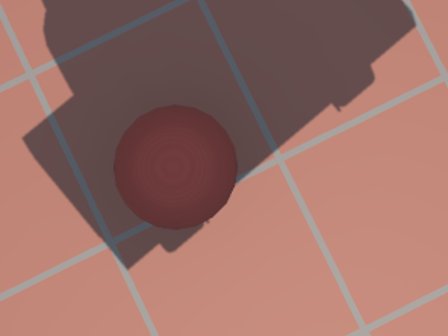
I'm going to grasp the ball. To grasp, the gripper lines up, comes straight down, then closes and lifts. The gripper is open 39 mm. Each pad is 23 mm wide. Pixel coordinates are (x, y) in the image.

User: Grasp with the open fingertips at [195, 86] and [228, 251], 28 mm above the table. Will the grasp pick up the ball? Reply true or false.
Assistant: false
